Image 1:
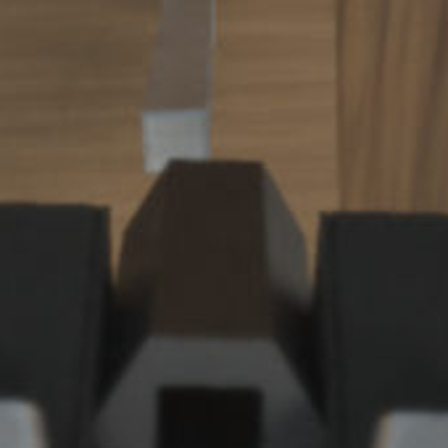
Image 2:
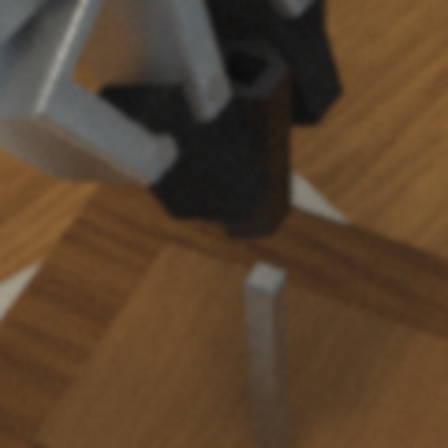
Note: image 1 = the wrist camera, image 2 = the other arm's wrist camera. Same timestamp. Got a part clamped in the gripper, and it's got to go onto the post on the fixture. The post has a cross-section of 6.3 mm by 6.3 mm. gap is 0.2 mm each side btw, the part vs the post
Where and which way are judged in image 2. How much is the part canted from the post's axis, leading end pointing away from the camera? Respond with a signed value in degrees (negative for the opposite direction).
-0.1
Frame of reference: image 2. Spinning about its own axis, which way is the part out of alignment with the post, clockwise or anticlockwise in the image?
It's out clockwise.
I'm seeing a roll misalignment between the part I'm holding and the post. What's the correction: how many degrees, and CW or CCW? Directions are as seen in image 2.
4.0° CCW
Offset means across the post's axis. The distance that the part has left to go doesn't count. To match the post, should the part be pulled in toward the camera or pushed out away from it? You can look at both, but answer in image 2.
Pushed out
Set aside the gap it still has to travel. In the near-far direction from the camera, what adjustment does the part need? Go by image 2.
Move it farther from the camera.
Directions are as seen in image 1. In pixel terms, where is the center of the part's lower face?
[214, 232]
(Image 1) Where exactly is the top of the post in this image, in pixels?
[175, 143]
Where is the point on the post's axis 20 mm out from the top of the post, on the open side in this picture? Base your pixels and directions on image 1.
[167, 220]
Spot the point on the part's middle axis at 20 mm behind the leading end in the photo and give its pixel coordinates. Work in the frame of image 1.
[211, 340]
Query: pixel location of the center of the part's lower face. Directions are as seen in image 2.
[250, 211]
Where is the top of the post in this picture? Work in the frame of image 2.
[265, 277]
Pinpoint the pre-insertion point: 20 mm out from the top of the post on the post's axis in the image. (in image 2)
[262, 205]
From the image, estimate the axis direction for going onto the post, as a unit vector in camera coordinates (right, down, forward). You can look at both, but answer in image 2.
[0.00, 0.55, 0.84]
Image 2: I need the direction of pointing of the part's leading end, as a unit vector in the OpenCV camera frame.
[0.00, 0.55, 0.84]
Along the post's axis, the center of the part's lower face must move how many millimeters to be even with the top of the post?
21.9 mm
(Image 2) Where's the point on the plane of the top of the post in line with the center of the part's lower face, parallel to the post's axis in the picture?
[254, 290]
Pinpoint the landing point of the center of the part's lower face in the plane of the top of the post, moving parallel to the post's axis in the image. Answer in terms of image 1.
[216, 147]
